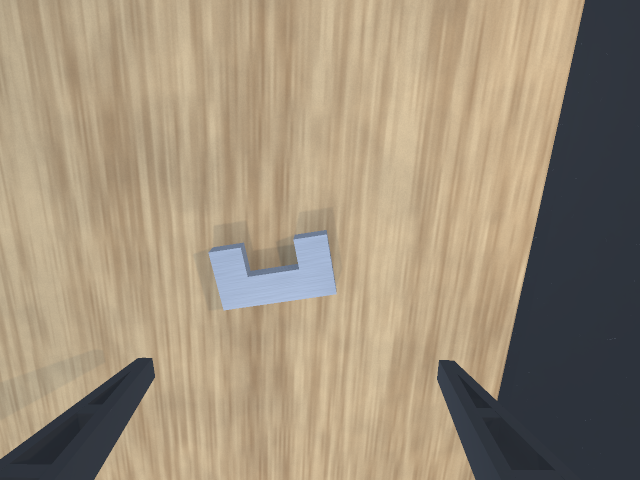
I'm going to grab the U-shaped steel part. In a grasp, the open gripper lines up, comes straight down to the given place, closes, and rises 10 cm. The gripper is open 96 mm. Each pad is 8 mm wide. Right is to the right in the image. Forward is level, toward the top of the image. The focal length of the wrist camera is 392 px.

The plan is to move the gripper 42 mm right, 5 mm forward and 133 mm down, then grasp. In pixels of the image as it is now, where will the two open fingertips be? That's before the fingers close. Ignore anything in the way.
(300, 237) and (447, 237)

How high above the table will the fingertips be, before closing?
7 mm

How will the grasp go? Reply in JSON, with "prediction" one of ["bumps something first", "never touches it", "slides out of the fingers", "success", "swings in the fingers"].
{"prediction": "bumps something first"}
